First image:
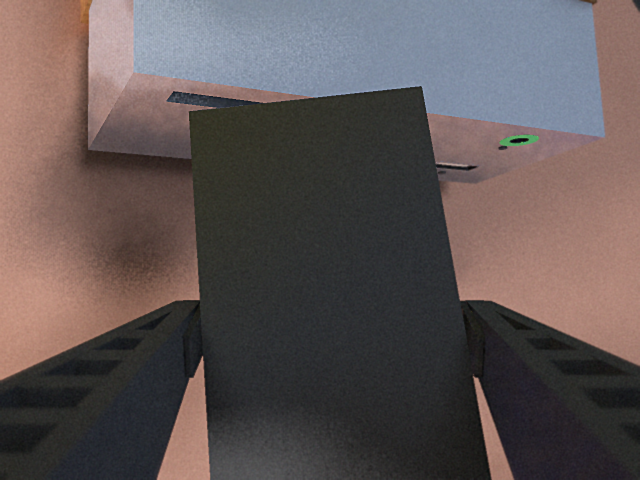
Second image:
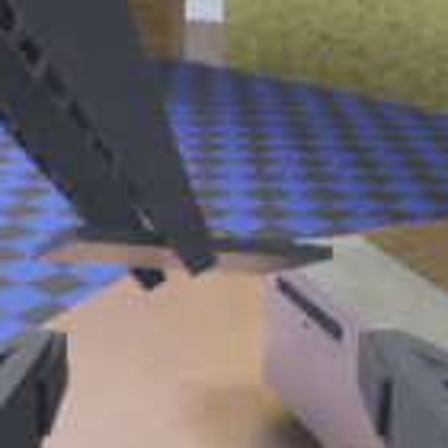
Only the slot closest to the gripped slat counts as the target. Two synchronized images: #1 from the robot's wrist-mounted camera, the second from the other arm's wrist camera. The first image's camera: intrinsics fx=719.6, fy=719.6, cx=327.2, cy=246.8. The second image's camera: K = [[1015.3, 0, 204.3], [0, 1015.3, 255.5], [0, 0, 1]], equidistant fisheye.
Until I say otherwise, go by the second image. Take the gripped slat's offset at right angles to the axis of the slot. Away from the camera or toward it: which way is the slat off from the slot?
toward

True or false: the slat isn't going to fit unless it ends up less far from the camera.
False

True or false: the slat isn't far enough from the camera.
True

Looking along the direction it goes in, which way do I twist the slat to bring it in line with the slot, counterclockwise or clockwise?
Twist it 27° clockwise.

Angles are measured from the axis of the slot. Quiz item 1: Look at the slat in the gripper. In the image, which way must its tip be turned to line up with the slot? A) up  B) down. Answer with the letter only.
A

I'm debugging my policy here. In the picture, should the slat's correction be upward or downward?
Downward

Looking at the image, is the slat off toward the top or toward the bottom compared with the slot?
It's off toward the top of the image.

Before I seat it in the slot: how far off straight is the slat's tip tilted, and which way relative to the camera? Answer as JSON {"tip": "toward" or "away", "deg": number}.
{"tip": "away", "deg": 4}

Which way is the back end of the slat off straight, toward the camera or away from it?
Toward the camera, by 4°.
